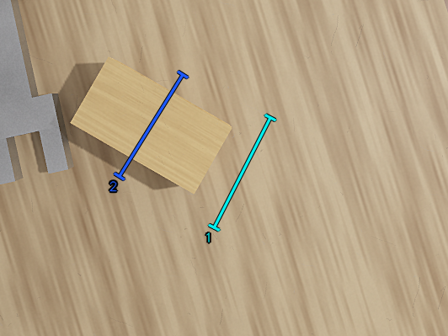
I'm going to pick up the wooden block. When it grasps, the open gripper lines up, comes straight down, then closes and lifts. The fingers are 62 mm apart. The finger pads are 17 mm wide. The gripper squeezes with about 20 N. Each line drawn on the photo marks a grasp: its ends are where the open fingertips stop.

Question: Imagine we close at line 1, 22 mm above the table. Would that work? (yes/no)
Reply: no
